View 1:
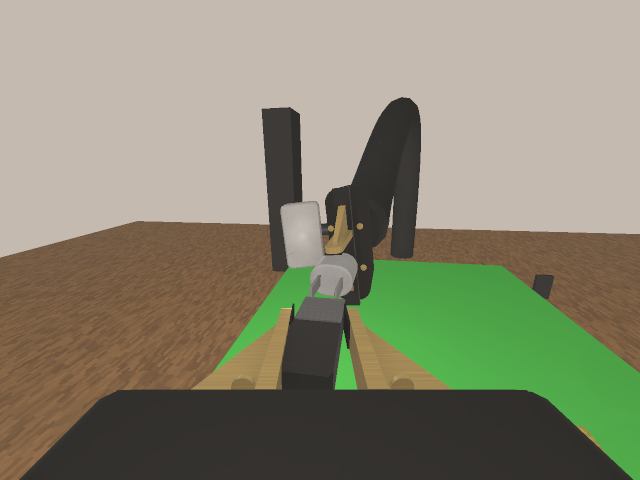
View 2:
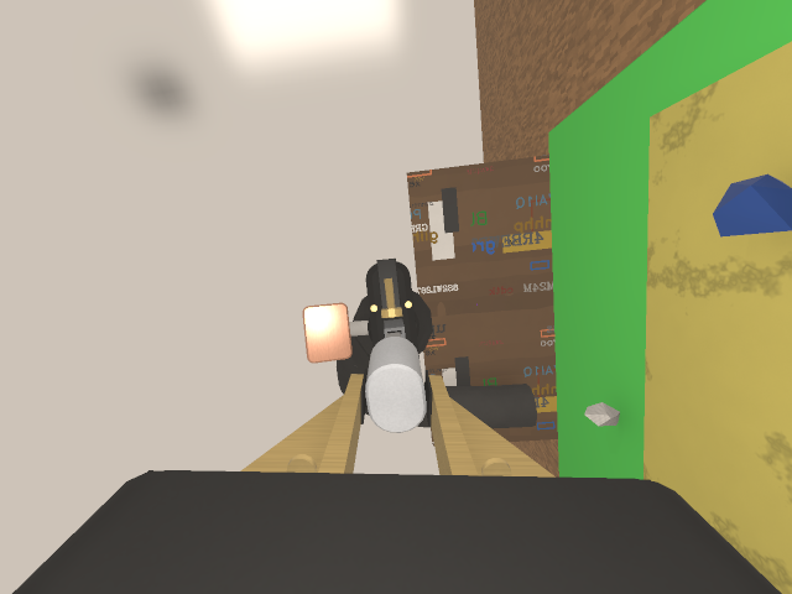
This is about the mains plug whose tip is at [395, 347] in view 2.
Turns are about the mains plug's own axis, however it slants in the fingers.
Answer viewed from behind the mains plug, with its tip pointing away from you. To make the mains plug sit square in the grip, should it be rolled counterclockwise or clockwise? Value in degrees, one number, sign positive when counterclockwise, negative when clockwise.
-8

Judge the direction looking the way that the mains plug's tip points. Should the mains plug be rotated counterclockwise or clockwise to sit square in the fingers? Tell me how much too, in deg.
clockwise, 8°

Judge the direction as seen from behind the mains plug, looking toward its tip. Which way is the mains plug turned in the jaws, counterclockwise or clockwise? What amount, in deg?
counterclockwise, 8°
